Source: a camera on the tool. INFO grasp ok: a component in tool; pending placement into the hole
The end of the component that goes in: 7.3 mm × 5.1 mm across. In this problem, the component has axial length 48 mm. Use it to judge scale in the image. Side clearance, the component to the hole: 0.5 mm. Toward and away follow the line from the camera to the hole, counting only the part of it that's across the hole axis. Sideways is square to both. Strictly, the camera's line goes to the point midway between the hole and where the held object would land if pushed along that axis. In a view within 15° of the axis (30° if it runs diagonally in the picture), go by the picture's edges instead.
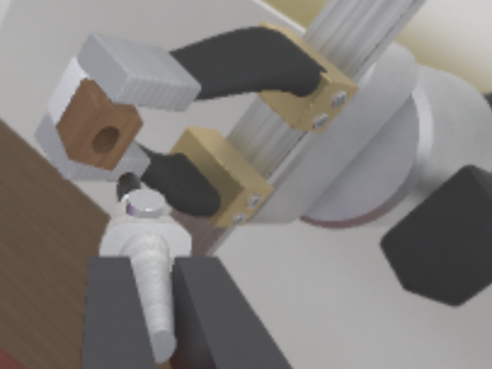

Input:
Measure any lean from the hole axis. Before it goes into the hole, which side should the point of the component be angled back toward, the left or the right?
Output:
It should be angled back toward the left.
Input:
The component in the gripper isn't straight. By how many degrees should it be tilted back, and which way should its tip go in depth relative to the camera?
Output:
10°, tip toward the camera
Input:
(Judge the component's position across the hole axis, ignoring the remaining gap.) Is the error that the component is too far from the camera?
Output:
No
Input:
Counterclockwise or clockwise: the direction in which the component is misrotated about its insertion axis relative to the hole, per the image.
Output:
counterclockwise
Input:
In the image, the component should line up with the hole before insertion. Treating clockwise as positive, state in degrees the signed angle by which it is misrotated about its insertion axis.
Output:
-23°
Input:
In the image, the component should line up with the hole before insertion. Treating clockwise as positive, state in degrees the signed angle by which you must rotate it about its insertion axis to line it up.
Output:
+23°
